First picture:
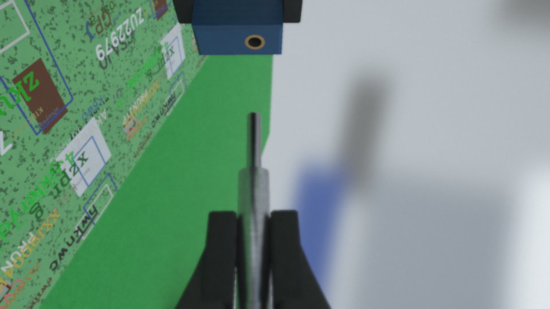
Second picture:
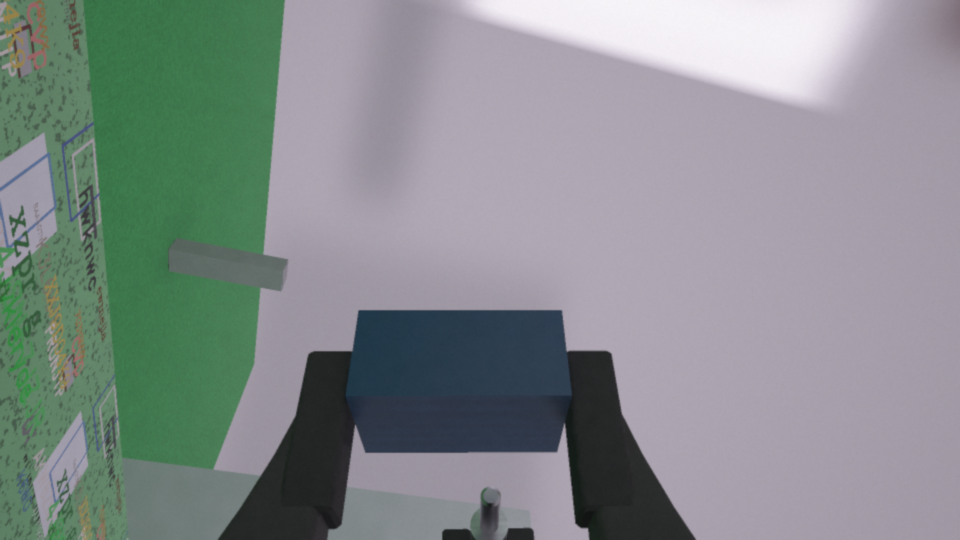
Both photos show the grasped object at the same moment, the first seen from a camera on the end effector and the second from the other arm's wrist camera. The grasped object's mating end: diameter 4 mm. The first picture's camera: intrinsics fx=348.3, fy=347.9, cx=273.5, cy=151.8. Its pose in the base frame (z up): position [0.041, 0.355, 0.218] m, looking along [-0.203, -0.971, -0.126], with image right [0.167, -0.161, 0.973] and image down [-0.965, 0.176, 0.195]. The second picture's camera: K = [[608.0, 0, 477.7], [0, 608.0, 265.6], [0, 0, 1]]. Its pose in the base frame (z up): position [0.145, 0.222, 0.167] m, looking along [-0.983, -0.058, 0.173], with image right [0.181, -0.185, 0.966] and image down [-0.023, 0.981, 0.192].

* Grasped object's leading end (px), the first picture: [253, 114]
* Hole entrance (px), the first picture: [254, 42]
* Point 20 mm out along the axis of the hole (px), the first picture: [254, 92]
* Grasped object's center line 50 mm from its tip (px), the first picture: [253, 306]
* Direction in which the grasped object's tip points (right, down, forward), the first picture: [-0.02, -0.90, 0.44]
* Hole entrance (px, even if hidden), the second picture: [495, 418]
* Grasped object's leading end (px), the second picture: [490, 495]
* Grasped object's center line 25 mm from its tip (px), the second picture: [488, 534]
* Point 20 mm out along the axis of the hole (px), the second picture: [492, 467]
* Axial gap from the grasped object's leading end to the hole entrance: 29 mm
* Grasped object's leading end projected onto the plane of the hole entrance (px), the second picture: [494, 430]
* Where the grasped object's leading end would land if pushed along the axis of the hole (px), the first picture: [254, 37]

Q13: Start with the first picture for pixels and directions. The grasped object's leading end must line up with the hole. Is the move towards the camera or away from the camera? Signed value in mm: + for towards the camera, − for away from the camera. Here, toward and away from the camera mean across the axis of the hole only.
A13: -2

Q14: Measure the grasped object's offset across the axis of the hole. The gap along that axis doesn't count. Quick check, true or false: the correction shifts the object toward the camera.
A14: False

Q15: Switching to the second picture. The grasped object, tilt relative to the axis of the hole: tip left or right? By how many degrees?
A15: 0°
